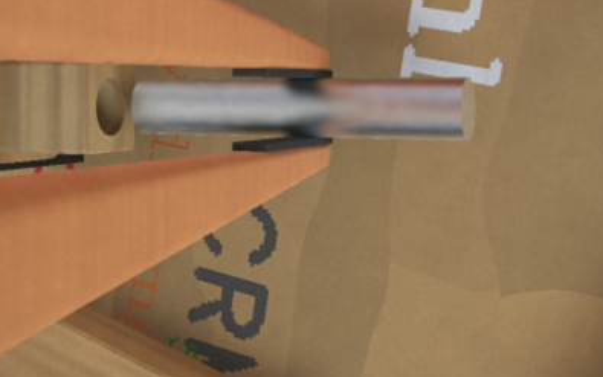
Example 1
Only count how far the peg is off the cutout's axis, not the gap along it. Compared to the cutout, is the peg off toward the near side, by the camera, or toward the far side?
Toward the far side, 4 mm.

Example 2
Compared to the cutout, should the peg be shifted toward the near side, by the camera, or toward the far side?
Toward the near side, 4 mm.
